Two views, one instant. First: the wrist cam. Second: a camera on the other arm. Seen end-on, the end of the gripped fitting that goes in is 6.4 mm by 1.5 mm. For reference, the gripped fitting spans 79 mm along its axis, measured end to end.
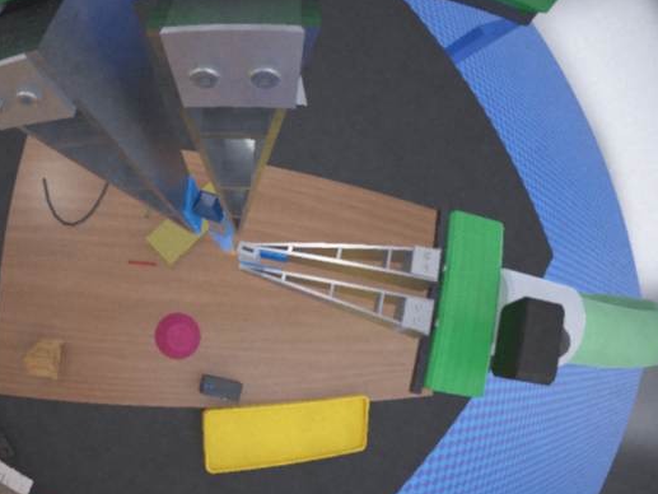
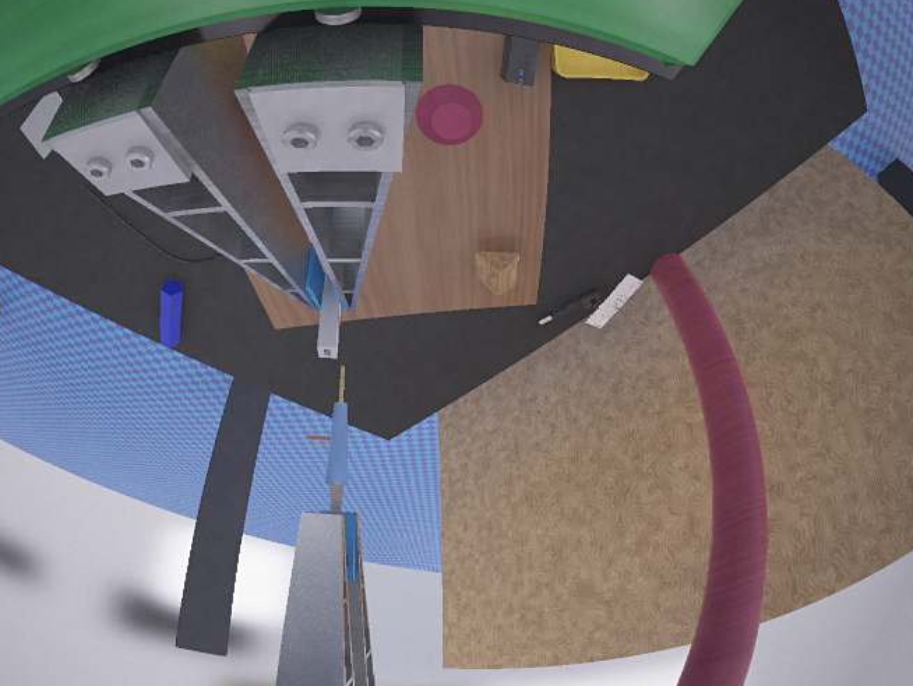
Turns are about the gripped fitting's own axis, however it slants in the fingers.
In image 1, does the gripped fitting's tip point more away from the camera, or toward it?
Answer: Away
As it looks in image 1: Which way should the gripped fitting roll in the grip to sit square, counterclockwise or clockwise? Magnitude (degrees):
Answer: 17° counterclockwise
